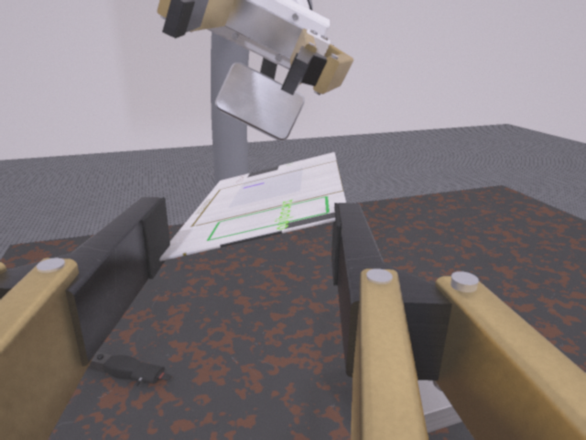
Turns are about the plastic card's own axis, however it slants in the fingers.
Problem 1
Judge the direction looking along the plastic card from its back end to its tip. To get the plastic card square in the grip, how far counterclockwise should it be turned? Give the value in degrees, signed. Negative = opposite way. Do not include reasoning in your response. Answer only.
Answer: -16
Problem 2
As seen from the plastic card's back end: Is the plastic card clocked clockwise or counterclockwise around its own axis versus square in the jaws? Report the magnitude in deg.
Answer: Counterclockwise, 16°
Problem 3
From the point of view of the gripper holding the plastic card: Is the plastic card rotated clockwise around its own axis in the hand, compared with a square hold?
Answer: No
